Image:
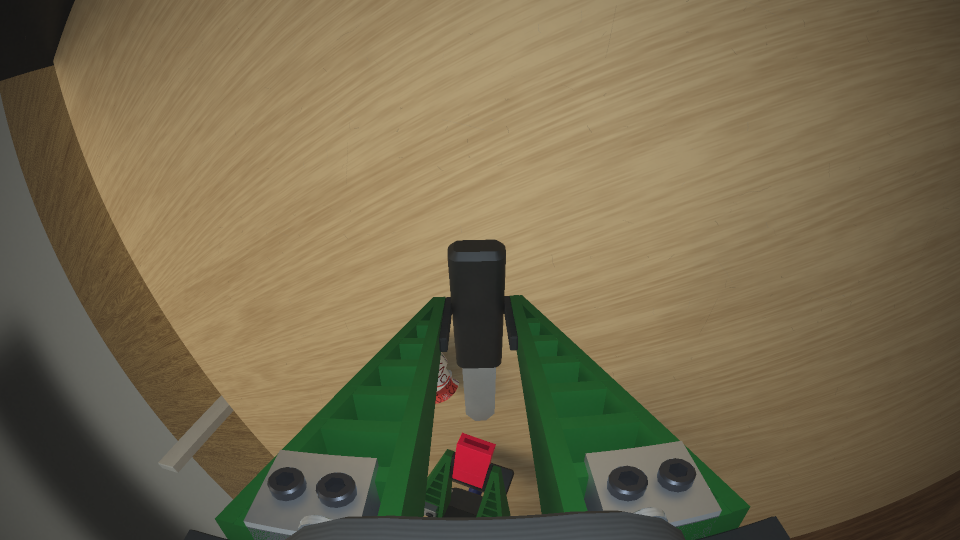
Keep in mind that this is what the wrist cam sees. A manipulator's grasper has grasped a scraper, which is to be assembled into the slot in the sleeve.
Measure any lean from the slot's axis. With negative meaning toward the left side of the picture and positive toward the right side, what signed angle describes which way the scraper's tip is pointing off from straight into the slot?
+6°

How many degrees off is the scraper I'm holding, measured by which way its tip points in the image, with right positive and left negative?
6°

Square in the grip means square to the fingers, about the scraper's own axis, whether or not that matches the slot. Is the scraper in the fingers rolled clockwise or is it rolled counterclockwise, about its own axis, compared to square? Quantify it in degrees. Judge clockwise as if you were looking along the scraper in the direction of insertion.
0°

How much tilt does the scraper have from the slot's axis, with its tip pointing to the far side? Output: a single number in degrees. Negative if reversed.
5

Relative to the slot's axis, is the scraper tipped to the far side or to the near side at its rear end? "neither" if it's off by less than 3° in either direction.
Near side

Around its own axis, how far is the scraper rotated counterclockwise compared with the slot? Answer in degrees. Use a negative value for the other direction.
20

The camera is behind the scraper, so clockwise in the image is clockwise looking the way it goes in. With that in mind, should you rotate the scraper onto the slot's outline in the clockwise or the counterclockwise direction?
Rotate it in the clockwise direction.

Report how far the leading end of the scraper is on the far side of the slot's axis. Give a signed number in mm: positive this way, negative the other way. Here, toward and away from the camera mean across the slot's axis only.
-2.6

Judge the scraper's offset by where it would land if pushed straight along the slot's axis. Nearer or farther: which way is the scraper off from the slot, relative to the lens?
Nearer
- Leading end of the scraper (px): [480, 419]
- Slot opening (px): [476, 444]
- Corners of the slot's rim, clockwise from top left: [465, 437], [489, 446], [488, 450], [463, 441]
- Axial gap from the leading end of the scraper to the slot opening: 29.9 mm
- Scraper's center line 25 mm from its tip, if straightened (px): [486, 390]
